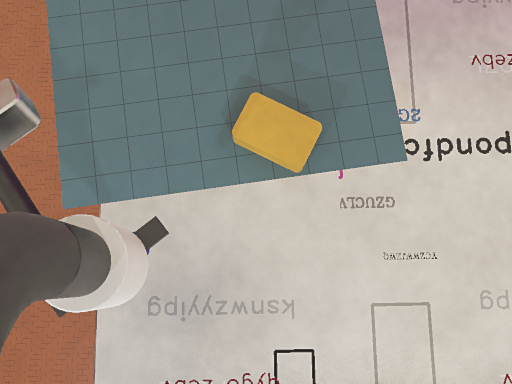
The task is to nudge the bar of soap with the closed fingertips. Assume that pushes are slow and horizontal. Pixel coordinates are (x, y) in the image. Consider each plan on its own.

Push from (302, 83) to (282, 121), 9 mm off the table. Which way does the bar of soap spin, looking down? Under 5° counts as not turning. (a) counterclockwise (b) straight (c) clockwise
b

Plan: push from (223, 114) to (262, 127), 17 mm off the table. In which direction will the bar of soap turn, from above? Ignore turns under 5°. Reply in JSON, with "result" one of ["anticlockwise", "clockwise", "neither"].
{"result": "neither"}

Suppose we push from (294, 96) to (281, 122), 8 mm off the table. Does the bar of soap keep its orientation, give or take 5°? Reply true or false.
true

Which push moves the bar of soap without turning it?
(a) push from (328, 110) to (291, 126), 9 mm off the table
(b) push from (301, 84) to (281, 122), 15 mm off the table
(b)

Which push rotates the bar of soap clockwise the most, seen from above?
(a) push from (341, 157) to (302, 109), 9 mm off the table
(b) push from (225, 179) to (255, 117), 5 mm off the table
(b)

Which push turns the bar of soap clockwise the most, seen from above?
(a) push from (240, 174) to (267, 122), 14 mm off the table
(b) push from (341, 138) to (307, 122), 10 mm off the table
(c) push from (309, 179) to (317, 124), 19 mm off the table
(a)
